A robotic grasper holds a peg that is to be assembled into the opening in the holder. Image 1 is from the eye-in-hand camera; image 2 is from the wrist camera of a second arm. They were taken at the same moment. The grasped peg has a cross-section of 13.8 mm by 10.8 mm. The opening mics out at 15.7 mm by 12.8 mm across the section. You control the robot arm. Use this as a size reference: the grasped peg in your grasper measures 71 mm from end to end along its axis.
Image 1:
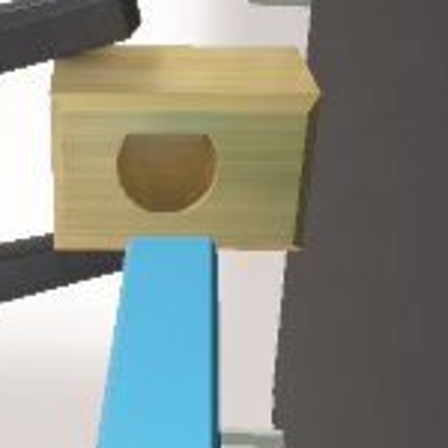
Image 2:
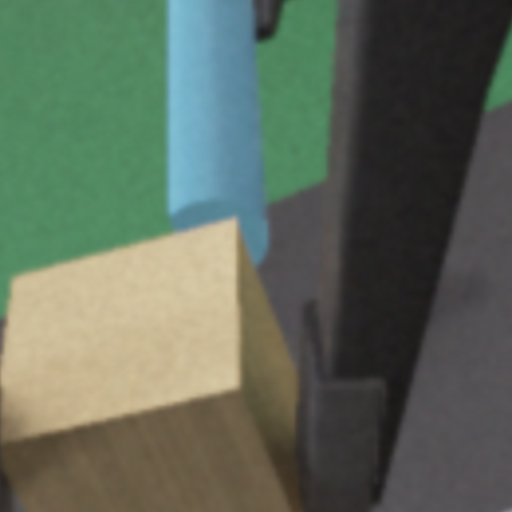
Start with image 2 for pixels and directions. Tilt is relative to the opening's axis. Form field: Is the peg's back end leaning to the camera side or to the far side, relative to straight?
The back end leans 4° to the camera side.
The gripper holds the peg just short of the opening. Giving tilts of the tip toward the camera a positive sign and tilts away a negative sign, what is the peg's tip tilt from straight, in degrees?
-4°
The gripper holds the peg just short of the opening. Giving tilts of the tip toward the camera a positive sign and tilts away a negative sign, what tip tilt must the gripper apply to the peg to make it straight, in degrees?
+4°
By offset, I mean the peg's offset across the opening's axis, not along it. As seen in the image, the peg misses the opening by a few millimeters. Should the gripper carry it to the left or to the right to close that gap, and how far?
To the left, 6.1 mm
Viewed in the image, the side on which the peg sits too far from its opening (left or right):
Right
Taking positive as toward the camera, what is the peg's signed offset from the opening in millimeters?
+2.2 mm
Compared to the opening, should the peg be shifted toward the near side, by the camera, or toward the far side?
Toward the far side, 2.2 mm.
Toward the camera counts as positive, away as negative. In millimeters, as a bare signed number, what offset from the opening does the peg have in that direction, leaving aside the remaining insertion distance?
2.2
